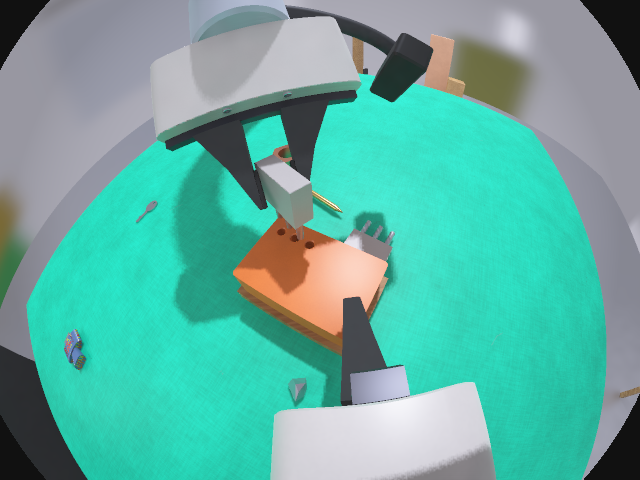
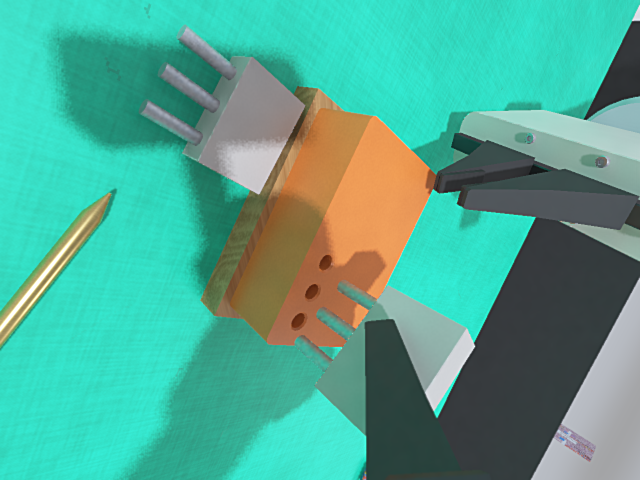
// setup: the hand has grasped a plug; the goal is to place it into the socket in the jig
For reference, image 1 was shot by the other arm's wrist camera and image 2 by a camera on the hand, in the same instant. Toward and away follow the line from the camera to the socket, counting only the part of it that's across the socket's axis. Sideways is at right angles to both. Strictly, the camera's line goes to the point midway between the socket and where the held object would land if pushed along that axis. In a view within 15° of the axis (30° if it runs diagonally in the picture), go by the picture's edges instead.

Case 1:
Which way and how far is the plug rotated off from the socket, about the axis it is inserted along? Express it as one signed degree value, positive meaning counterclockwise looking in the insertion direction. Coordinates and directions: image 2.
-20.5°
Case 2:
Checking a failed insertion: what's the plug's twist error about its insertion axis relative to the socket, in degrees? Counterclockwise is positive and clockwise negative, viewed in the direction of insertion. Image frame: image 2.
-20.5°
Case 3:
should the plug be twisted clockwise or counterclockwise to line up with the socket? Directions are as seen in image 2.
counterclockwise
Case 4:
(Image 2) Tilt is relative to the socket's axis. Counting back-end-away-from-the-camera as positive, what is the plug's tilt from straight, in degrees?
-1.6 degrees
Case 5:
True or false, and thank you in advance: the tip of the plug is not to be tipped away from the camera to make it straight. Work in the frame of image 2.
True
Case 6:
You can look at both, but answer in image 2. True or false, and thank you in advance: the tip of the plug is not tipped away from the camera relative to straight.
False
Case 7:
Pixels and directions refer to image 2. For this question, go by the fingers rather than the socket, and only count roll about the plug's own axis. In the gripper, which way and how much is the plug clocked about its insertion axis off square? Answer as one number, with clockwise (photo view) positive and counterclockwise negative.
-22.2°
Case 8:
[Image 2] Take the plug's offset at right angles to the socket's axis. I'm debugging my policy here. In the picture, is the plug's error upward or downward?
Downward
